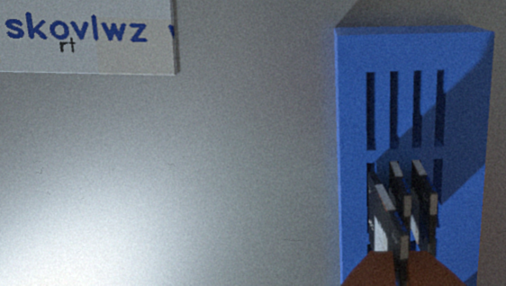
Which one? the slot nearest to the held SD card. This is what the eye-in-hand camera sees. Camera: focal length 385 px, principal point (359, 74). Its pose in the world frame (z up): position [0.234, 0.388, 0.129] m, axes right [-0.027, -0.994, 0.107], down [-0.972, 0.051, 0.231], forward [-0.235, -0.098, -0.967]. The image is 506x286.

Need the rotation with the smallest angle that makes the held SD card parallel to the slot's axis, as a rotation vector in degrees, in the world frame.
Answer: [-6, 0, 0]
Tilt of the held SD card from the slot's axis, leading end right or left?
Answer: Left
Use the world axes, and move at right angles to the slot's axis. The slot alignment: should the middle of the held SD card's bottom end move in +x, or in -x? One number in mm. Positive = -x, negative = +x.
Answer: -1.5
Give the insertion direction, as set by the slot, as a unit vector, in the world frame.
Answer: [0.00, 0.00, -1.00]
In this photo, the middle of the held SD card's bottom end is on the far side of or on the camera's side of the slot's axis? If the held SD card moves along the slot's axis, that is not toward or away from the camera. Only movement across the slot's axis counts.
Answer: Far side
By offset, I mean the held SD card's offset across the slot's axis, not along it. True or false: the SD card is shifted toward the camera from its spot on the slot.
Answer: False
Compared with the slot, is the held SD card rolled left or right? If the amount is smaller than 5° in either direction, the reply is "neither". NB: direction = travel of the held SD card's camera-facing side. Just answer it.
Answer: neither
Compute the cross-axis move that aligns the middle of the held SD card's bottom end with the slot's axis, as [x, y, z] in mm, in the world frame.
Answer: [1.5, -0.2, 0.0]
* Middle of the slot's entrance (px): (371, 198)
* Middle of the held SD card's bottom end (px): (371, 206)
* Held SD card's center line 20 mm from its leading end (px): (389, 247)
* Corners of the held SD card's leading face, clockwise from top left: (368, 171), (374, 170), (374, 238), (368, 239)
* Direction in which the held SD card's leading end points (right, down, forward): [-0.21, -0.22, 0.95]
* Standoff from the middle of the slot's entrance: 1.8 mm
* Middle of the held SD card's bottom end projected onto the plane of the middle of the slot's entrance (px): (370, 202)
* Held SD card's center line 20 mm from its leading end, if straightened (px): (382, 248)
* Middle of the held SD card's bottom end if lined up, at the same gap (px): (372, 201)
